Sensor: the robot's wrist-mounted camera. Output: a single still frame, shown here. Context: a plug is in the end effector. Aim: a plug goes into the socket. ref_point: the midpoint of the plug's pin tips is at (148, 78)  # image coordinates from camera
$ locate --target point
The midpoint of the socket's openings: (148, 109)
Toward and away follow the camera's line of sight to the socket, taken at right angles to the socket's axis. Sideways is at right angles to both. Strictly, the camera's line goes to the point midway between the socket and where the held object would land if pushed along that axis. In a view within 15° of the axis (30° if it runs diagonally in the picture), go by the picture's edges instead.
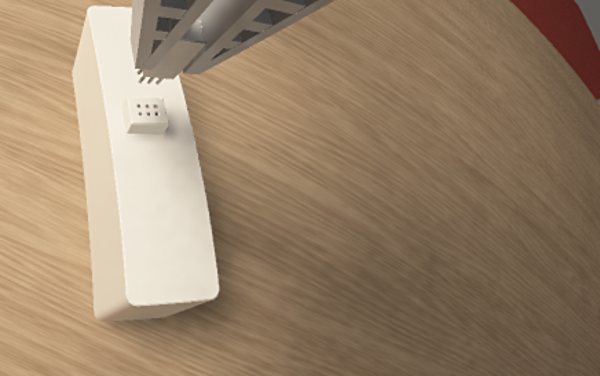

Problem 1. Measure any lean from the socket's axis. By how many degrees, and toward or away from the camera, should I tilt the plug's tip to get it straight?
4 degrees, toward the camera.

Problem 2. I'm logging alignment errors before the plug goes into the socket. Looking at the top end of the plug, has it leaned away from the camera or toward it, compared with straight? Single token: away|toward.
toward

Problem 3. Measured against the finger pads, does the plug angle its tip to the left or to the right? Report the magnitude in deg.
0 degrees

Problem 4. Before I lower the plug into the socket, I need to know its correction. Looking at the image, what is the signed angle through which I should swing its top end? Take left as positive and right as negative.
8°

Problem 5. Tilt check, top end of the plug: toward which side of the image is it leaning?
Right

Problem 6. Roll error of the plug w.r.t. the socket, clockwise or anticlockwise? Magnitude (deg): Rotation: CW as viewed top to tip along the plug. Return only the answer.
0 degrees

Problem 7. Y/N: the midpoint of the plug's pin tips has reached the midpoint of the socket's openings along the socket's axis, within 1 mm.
No

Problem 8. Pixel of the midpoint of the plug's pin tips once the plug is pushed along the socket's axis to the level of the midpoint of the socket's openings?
(136, 101)
